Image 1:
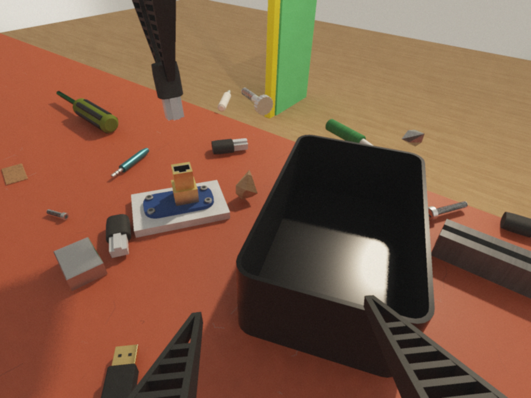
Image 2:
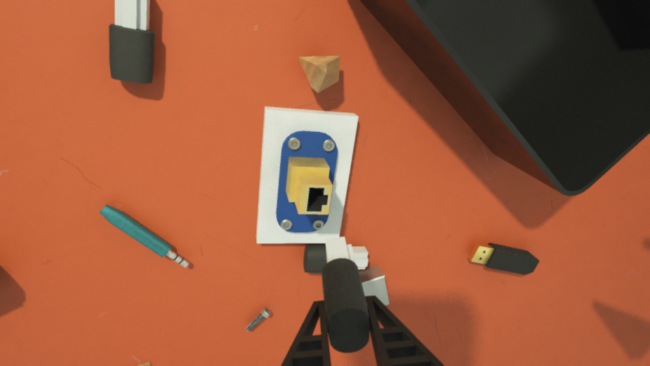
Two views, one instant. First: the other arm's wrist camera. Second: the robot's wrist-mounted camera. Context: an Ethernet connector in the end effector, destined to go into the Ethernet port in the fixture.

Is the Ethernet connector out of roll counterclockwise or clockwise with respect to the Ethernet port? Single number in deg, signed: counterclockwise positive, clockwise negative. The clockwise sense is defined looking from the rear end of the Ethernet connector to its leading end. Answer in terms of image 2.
+10.8
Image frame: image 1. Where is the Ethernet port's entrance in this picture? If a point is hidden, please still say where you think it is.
(181, 167)
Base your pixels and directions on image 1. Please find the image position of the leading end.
(175, 117)
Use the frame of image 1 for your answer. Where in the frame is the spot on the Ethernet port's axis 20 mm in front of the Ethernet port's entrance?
(178, 145)
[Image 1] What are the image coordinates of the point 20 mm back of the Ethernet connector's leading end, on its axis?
(169, 88)
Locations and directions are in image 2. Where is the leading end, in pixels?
(335, 251)
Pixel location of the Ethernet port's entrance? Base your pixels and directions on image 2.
(315, 199)
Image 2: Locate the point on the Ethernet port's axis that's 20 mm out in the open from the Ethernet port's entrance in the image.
(324, 221)
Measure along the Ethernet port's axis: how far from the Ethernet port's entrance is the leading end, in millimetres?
41.8 mm
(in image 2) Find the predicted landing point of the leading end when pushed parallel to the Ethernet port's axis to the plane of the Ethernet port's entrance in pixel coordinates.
(313, 198)
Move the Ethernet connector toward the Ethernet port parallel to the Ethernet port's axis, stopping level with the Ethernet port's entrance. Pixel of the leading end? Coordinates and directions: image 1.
(182, 167)
